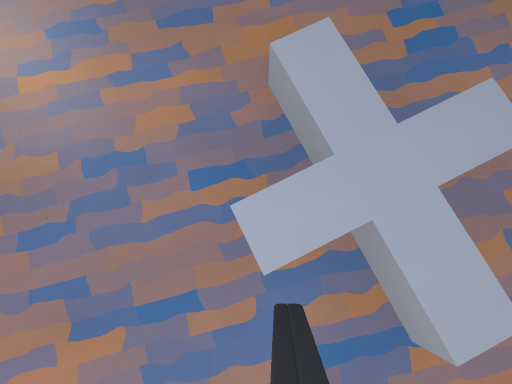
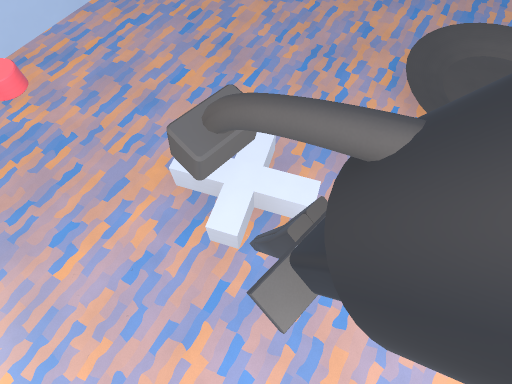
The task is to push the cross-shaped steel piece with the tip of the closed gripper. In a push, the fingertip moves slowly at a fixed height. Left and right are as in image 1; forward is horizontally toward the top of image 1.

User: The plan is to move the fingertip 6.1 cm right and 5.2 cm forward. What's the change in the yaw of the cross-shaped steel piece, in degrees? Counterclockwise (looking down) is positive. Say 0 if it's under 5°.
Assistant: 27

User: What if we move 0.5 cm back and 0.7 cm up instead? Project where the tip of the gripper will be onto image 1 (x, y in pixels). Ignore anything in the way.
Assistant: (289, 329)

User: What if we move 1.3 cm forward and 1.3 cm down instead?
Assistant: (284, 272)

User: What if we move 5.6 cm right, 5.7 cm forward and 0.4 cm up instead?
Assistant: (428, 159)

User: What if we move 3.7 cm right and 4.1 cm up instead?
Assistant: (456, 341)

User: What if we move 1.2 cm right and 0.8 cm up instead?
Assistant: (323, 315)
